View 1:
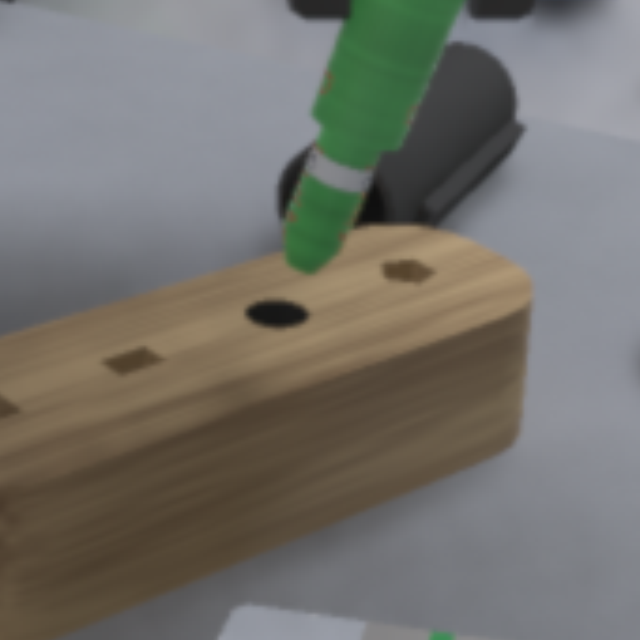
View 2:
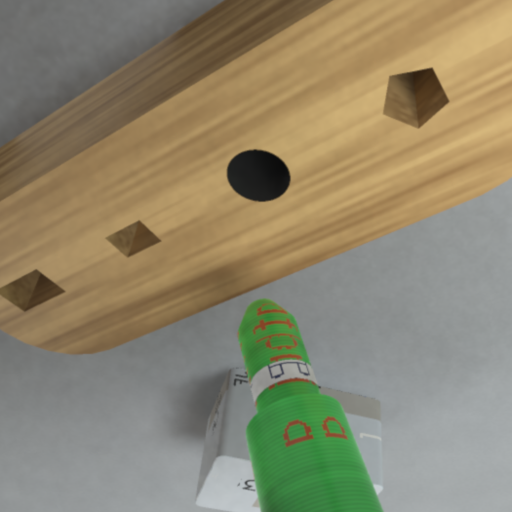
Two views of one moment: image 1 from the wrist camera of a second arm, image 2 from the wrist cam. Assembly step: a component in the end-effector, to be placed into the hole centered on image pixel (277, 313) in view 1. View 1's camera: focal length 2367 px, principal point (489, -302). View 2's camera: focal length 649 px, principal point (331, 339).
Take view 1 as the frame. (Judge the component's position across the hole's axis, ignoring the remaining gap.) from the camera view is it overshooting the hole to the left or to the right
to the right
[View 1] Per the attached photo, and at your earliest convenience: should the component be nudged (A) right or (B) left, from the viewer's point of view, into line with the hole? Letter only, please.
B
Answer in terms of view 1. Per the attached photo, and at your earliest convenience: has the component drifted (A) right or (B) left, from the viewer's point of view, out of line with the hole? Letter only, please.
A
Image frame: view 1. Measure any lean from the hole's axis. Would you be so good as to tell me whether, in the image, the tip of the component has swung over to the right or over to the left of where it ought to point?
It has swung 17° over to the left.
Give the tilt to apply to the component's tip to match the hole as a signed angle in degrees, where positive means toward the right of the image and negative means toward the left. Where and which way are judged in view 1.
+17°
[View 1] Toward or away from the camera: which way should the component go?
Away from the camera
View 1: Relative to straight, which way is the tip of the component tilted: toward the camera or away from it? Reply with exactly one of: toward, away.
toward
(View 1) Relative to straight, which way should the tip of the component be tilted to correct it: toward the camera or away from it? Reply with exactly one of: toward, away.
away
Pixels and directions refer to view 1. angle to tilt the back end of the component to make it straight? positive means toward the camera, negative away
+3°
